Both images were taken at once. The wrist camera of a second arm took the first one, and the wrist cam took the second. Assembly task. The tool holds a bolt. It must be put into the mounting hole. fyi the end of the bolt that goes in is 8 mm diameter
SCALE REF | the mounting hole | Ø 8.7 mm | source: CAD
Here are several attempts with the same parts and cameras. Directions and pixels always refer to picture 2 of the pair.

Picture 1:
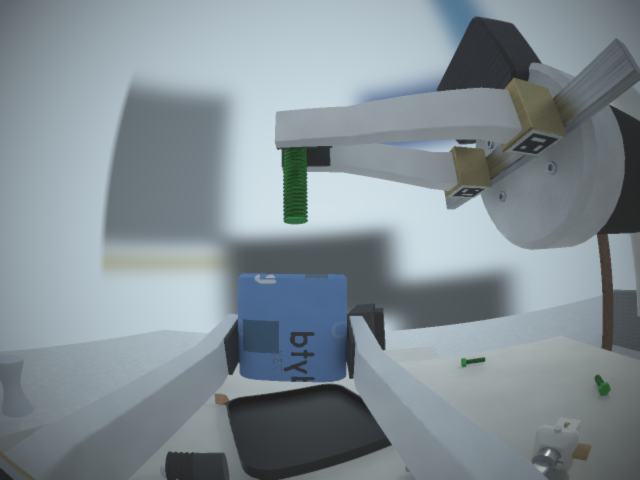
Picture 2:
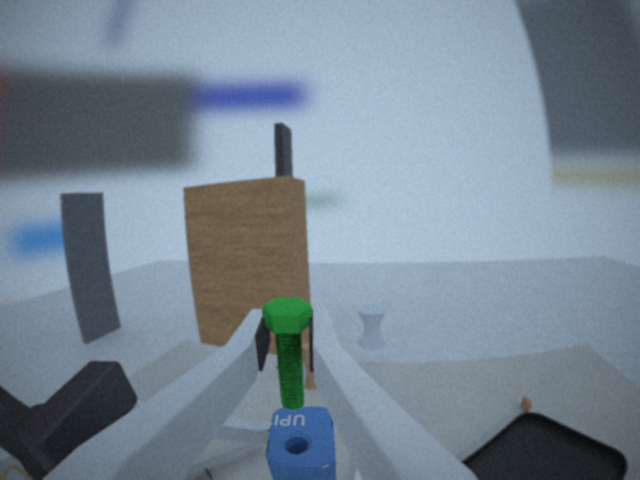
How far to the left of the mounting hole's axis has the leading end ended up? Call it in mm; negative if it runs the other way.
-1
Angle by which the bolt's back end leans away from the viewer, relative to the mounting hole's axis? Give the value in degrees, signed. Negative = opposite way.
2
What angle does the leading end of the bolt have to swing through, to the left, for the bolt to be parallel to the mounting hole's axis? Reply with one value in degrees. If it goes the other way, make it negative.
-2
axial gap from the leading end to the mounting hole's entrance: 16 mm

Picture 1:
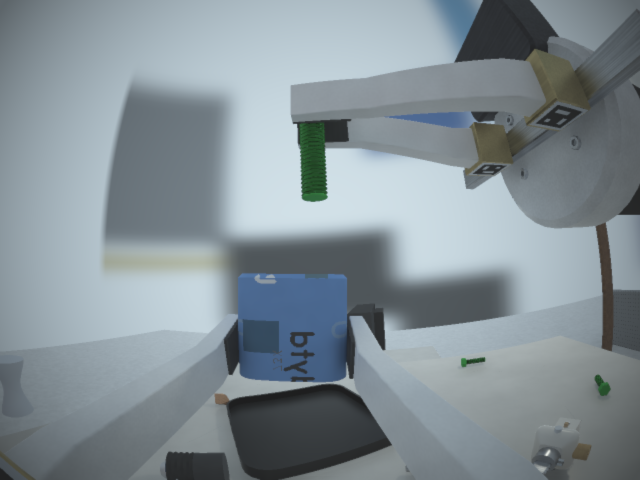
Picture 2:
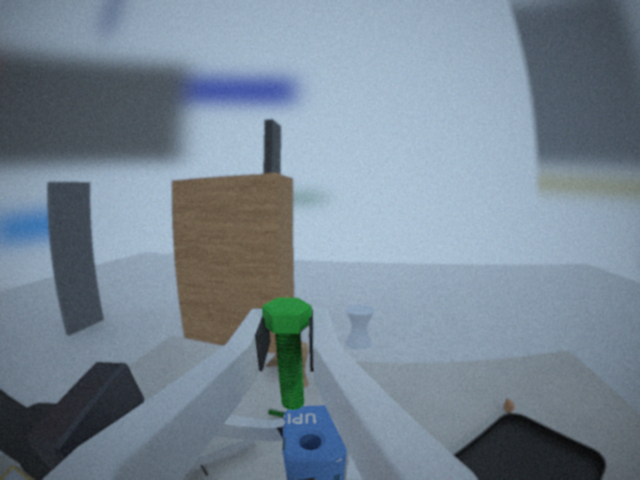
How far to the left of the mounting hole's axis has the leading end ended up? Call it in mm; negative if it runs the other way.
5
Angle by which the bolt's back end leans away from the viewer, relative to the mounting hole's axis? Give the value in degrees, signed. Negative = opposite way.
3
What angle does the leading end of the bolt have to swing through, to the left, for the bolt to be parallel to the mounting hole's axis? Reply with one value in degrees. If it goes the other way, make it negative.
0
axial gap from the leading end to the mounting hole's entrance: 22 mm

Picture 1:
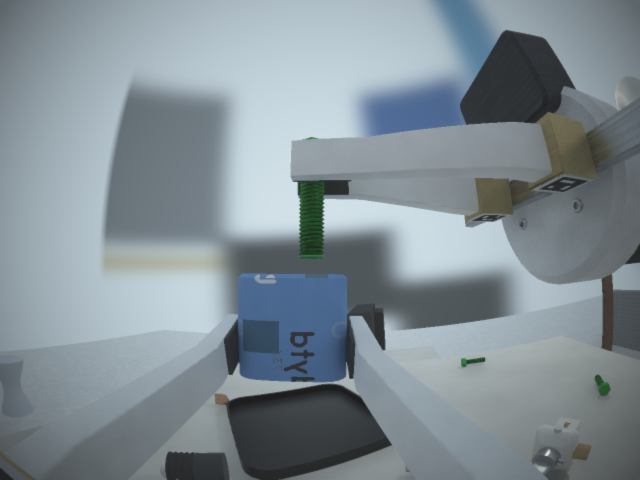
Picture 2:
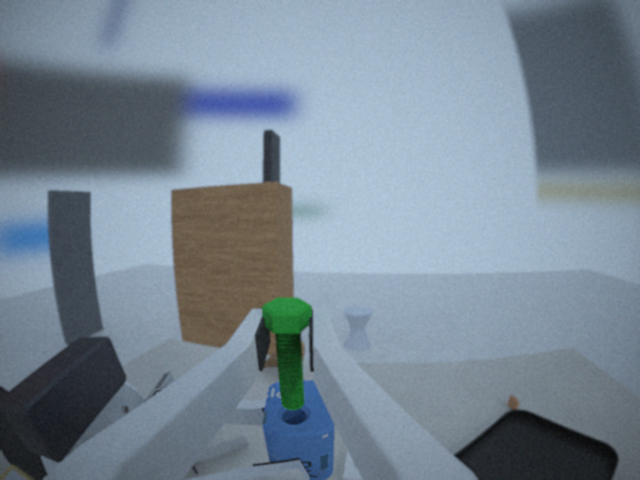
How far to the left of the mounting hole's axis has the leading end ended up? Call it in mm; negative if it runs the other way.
0
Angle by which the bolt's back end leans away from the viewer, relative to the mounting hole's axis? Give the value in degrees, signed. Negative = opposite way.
0
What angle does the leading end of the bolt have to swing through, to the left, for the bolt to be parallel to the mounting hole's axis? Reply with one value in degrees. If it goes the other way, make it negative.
0
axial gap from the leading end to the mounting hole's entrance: 5 mm
